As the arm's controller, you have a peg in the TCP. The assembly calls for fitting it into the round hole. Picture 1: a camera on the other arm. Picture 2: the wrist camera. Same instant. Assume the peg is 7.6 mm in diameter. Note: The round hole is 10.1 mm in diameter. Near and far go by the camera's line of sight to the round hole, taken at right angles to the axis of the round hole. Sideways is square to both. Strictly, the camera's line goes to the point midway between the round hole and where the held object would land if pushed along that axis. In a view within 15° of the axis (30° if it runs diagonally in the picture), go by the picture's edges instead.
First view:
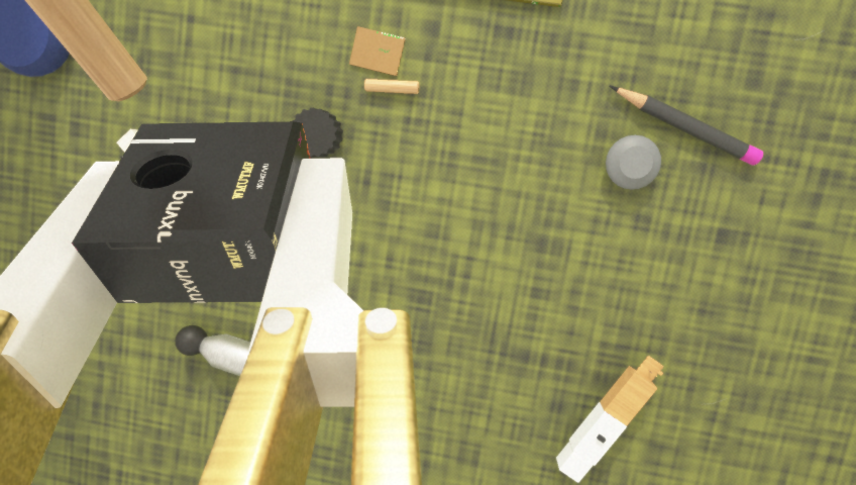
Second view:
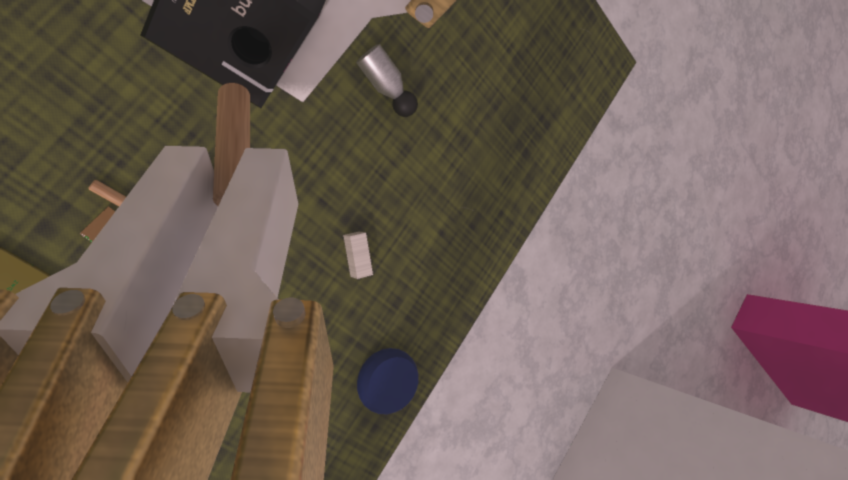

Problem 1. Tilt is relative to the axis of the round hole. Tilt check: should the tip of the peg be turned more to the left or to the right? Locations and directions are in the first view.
left
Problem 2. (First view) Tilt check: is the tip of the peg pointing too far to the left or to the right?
right
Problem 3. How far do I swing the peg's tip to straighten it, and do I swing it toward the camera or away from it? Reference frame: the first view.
12°, away from the camera
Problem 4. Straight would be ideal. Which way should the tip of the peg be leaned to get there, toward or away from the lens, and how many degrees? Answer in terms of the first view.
Away from the lens, 12°
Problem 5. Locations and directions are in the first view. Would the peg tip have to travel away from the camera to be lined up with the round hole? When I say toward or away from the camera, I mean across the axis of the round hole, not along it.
No
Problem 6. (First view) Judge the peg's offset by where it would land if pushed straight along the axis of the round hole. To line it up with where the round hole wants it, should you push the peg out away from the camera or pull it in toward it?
Pull in
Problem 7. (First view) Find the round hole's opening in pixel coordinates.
[161, 168]
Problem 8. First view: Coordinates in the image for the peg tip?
[130, 91]
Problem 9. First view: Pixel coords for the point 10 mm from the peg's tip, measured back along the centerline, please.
[89, 40]
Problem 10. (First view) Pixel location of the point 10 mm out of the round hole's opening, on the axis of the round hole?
[139, 125]
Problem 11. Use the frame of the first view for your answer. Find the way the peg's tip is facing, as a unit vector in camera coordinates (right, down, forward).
[0.32, 0.66, 0.68]
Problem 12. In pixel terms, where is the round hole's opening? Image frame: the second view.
[249, 47]
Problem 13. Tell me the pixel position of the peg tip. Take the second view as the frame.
[234, 93]
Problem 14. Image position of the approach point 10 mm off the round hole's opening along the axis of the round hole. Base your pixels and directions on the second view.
[239, 65]
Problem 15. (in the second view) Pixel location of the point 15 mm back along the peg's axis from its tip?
[233, 136]
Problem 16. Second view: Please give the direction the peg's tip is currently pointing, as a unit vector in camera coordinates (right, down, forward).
[-0.17, -0.83, 0.53]
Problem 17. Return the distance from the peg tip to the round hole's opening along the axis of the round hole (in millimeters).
13.6
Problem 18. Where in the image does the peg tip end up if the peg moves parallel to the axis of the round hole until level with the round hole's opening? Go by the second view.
[248, 67]
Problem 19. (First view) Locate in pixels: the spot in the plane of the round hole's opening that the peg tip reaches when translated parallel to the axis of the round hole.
[159, 150]
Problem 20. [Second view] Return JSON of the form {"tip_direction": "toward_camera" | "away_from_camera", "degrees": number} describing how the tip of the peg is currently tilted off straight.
{"tip_direction": "toward_camera", "degrees": 2}
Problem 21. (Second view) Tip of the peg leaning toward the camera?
Yes
